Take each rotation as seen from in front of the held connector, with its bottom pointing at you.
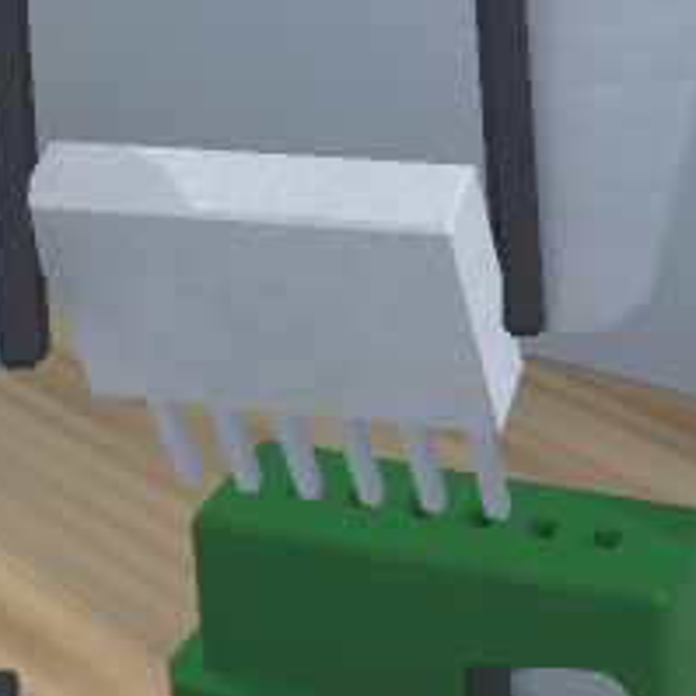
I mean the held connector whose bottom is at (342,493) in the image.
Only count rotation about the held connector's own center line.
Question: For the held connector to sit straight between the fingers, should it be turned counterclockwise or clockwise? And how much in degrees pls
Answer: 21° clockwise
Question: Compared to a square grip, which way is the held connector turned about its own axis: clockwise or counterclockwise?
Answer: Counterclockwise
